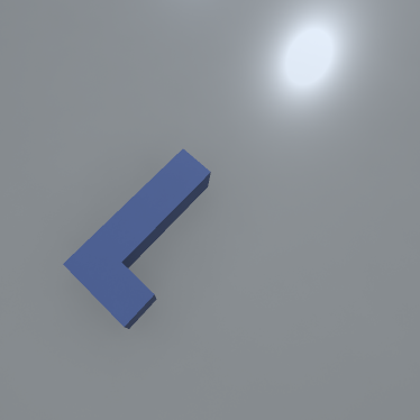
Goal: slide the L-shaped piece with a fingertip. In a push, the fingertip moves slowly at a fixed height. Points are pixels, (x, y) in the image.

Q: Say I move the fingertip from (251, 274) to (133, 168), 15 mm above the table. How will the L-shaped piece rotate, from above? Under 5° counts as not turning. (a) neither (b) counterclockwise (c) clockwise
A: b
